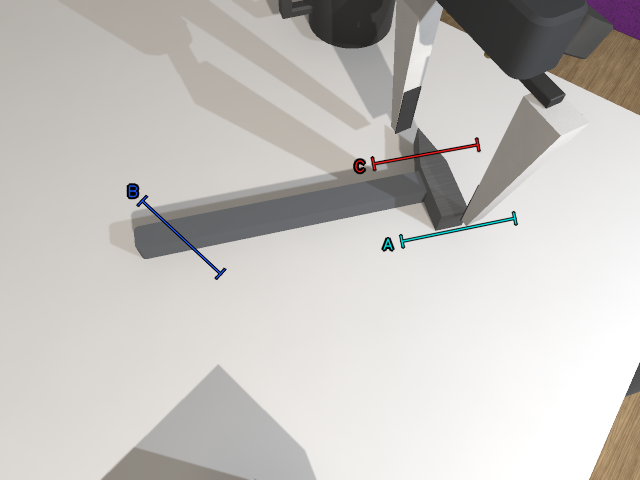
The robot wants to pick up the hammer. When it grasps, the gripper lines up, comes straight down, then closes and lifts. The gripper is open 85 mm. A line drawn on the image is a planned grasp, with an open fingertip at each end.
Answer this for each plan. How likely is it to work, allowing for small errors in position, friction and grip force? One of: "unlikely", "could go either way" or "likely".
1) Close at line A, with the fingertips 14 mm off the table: unlikely
